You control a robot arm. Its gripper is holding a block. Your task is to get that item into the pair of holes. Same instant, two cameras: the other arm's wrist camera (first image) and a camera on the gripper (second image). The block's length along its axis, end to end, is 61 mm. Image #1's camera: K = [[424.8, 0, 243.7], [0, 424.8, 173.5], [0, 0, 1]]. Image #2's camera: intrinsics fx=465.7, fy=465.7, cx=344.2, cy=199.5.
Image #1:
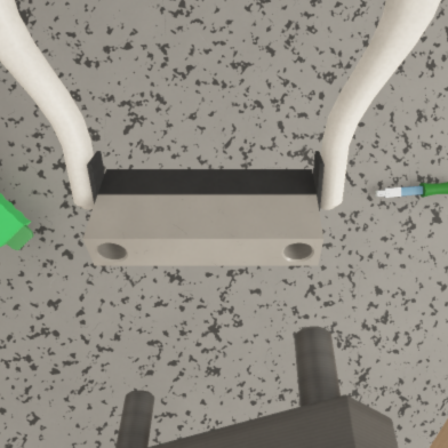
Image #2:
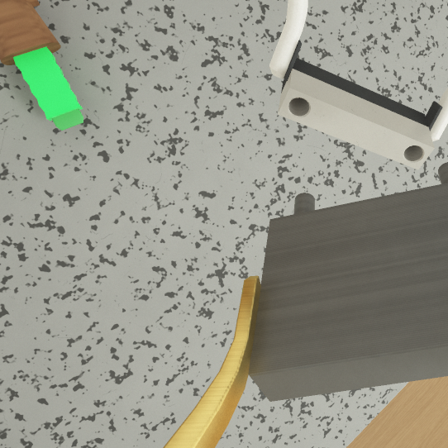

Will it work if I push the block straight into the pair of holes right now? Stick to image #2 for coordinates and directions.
Not yet. Twist the block 40° clockwise, as seen from its tail end. Move the block 3.6 mm left and 1.8 mm towards the camera. Then guide it straight in.
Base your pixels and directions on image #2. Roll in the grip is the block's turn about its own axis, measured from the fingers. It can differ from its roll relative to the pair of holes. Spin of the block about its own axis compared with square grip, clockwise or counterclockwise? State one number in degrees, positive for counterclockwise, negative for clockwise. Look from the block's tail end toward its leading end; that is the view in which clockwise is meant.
13
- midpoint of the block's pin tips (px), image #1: [215, 367]
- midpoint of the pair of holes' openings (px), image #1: [204, 252]
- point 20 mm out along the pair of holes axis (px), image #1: [198, 332]
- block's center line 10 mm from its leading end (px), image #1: [213, 424]
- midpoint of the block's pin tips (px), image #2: [374, 184]
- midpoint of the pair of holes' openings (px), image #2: [358, 131]
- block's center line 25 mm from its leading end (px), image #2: [381, 243]
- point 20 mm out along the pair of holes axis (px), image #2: [361, 166]
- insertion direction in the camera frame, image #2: [-0.02, -0.66, 0.75]
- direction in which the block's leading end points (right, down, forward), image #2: [-0.02, -0.66, 0.75]
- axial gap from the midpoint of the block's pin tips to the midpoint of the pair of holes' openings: 27.3 mm
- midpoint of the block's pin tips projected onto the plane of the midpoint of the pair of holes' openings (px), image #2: [369, 135]
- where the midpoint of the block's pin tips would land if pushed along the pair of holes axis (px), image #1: [221, 251]
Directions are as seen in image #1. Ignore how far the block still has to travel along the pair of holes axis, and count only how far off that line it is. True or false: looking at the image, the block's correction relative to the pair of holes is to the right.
False
